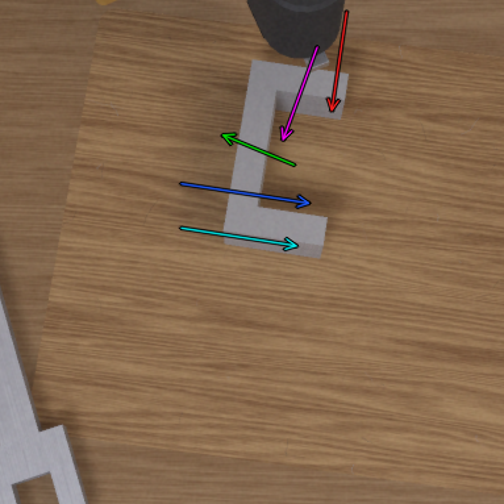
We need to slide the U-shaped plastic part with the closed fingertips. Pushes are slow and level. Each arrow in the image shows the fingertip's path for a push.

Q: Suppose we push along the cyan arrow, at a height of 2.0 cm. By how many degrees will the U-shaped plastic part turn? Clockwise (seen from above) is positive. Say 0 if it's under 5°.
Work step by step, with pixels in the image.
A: The push goes from (181, 228) to (295, 245).
In the image, it goes mostly right.
The center of mass is at (273, 157).
The push's line passes below the center of mass.
Pushing right, below the center of mass, turns it counterclockwise.
Answer: -32
